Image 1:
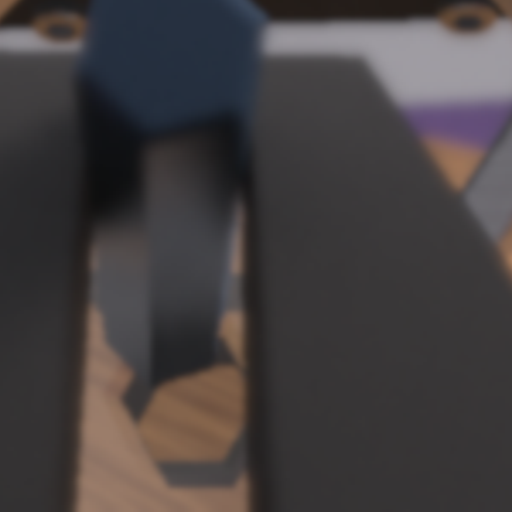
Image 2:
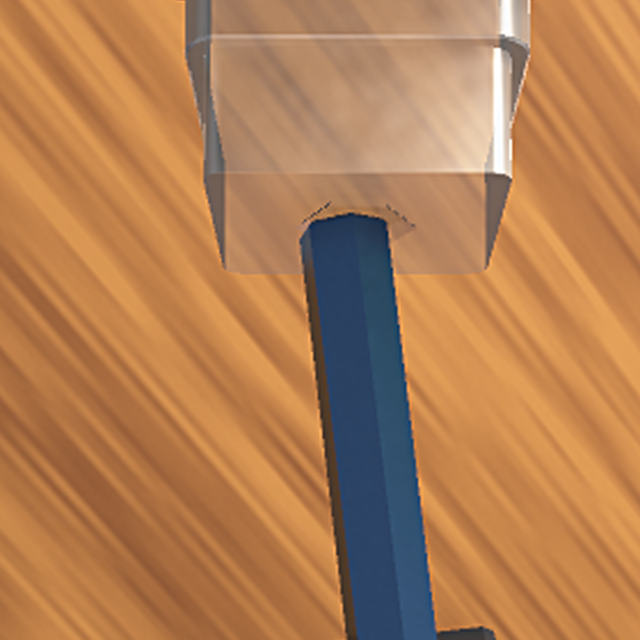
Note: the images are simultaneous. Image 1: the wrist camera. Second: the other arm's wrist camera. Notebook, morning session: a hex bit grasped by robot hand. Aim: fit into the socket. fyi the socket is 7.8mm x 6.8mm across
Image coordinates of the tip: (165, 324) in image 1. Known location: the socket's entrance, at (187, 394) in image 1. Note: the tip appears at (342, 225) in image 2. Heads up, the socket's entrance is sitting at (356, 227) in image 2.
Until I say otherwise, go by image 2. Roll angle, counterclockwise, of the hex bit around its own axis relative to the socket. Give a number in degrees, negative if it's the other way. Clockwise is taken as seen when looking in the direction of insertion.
17

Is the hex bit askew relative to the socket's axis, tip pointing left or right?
Left

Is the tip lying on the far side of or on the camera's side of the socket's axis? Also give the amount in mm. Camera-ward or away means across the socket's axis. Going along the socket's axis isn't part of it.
Camera's side, 3.5 mm

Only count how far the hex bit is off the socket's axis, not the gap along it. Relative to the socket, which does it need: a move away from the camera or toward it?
away

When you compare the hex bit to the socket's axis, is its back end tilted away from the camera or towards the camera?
Away

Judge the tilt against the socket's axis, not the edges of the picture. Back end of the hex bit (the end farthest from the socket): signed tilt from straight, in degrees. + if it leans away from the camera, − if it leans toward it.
5°

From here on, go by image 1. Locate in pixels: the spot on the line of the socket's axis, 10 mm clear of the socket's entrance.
(167, 352)

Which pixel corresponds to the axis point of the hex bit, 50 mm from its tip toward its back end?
(169, 111)

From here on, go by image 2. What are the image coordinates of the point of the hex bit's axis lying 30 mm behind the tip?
(387, 608)

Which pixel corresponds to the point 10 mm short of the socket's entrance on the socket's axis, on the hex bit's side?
(356, 349)

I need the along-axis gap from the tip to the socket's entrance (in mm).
1.2 mm

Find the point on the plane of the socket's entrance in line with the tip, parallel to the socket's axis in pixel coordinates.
(342, 210)

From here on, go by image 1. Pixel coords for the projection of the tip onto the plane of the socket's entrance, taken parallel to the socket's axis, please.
(168, 329)

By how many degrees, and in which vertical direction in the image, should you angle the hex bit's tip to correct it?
5° down

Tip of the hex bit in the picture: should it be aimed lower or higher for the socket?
lower
